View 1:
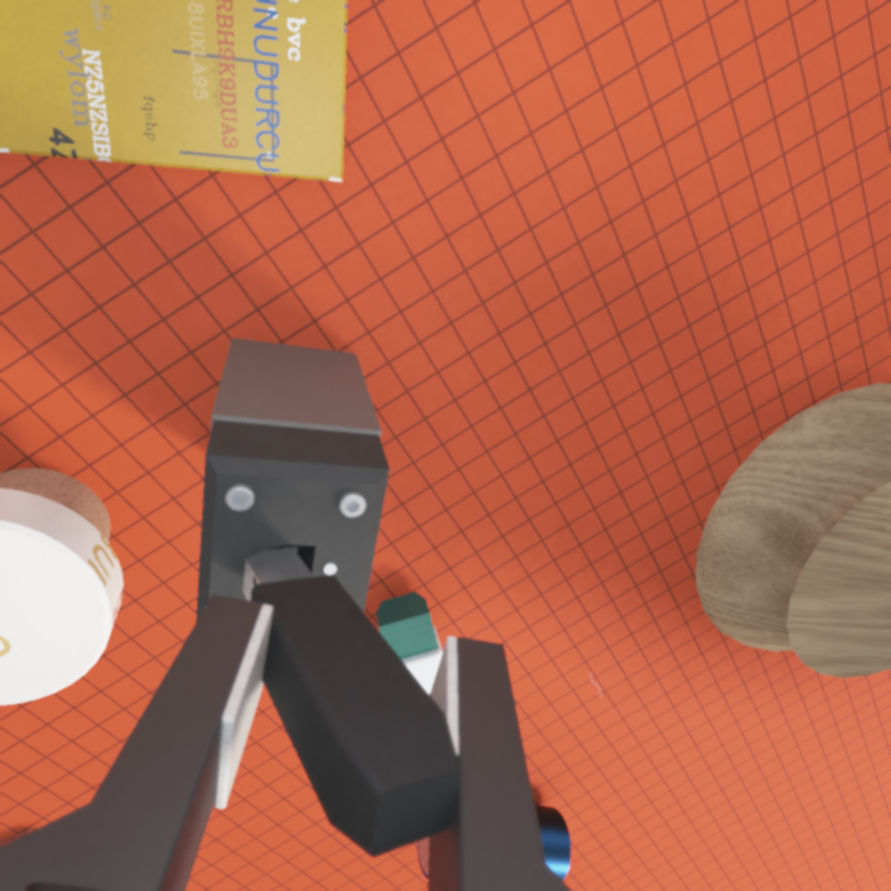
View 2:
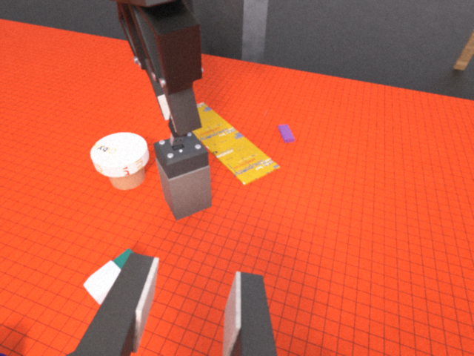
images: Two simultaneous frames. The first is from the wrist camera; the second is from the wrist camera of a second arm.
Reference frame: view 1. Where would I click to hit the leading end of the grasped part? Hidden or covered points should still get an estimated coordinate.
(267, 572)
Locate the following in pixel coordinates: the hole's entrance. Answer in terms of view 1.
(288, 566)
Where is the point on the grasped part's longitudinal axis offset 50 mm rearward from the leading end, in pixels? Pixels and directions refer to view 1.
(415, 810)
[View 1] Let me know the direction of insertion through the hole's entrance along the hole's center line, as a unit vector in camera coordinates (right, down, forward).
[-0.22, -0.42, 0.88]
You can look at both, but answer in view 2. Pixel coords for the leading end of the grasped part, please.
(175, 141)
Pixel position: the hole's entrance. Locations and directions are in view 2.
(177, 146)
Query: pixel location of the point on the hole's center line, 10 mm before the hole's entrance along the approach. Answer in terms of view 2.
(175, 134)
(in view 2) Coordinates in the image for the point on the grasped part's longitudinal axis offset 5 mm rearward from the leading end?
(176, 137)
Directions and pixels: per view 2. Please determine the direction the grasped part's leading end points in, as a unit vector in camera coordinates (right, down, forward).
[-0.29, 0.54, 0.79]
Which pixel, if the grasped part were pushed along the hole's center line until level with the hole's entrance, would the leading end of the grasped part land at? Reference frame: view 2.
(175, 143)
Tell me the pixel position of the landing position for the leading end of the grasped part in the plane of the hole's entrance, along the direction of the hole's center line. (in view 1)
(267, 565)
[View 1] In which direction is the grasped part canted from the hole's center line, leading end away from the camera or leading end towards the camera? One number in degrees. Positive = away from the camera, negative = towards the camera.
6.9
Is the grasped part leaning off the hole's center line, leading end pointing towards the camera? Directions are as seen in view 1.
no
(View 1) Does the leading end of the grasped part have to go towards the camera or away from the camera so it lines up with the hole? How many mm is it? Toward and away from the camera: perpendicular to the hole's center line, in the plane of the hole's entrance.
away, 0.3 mm
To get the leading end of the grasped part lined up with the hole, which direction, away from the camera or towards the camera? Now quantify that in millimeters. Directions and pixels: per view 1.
away, 0.3 mm
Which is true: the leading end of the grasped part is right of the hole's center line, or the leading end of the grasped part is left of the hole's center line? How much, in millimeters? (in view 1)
left, 3.3 mm
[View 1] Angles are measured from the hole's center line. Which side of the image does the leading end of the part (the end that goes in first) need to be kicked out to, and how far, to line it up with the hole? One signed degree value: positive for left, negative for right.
-17.3°
